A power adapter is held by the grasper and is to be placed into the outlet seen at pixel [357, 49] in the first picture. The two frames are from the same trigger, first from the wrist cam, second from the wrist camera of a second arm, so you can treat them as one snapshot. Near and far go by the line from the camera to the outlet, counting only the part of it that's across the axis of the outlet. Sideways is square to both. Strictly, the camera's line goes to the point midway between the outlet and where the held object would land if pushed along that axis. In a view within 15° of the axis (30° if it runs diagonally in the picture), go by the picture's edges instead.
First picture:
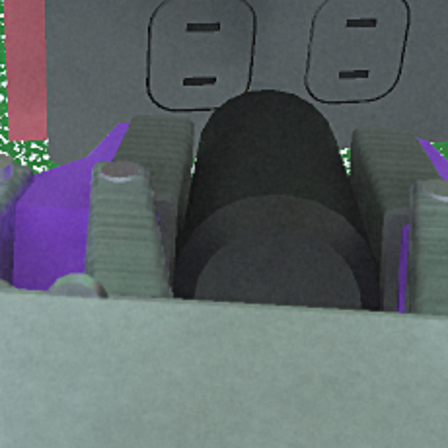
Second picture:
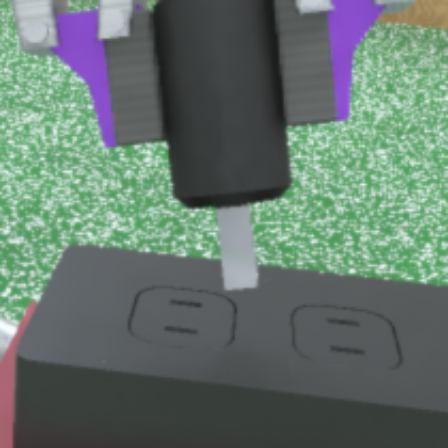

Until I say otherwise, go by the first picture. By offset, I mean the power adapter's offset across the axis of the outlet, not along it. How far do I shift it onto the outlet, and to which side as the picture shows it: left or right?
23.3 mm to the right

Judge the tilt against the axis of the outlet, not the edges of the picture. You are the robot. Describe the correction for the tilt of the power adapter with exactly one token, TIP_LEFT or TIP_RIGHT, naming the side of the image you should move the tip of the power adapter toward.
TIP_LEFT

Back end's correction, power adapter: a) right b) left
a

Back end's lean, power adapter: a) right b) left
b

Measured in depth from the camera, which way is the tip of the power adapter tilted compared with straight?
Away from the camera

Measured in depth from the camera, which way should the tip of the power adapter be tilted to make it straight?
Toward the camera

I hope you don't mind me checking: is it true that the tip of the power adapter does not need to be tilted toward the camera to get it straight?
No
